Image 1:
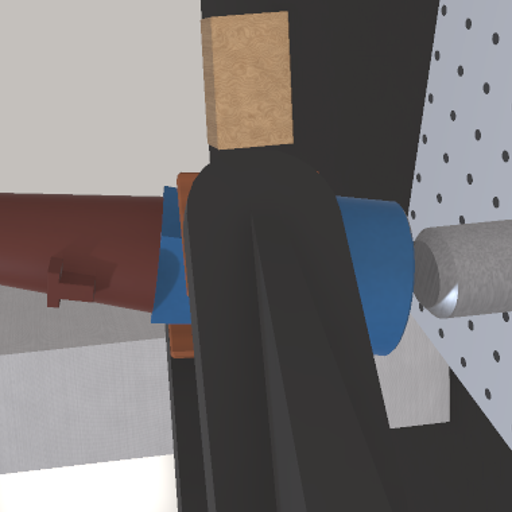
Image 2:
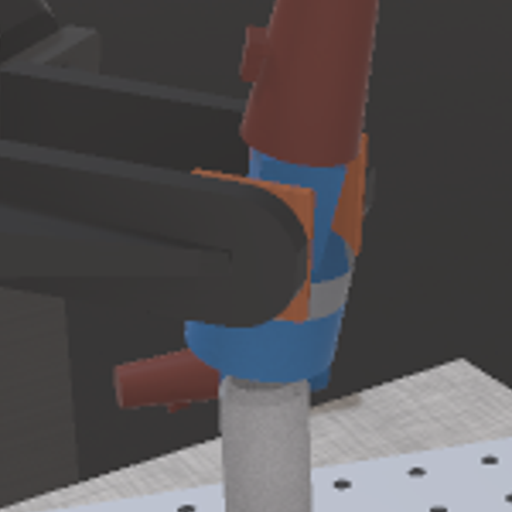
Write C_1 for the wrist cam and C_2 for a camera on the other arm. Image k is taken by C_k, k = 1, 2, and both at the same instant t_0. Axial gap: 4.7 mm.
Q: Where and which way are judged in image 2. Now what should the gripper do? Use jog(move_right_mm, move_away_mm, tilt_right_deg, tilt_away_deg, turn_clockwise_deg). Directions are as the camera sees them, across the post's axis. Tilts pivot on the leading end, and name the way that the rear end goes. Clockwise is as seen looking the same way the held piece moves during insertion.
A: jog(0.3, 0.3, -12, 5, 0)
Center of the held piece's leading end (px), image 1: (388, 277)
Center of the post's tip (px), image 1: (422, 274)
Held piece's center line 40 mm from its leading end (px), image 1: (72, 245)
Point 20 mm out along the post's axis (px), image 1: (268, 290)
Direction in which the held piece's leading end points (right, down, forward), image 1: [0.99, 0.10, -0.05]
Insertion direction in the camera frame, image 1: [0.99, -0.09, 0.07]
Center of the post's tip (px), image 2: (263, 376)
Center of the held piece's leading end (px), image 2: (259, 344)
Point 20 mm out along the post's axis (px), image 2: (257, 233)
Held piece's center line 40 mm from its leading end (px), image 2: (316, 58)
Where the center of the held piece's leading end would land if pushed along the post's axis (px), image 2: (261, 377)
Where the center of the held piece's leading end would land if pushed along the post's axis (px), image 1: (424, 274)
